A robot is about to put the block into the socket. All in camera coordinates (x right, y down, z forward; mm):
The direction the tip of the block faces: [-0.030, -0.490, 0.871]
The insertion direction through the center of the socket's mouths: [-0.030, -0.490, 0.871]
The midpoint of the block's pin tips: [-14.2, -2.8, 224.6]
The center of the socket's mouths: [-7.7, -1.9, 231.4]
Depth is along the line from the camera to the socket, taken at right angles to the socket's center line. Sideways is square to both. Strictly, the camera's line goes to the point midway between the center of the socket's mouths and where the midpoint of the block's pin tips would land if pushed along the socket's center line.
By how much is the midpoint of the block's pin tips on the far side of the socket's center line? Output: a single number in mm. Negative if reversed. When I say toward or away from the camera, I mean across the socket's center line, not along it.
-3.9
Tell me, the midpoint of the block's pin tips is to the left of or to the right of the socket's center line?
left
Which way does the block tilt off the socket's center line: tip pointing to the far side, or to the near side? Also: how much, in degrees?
0.0°
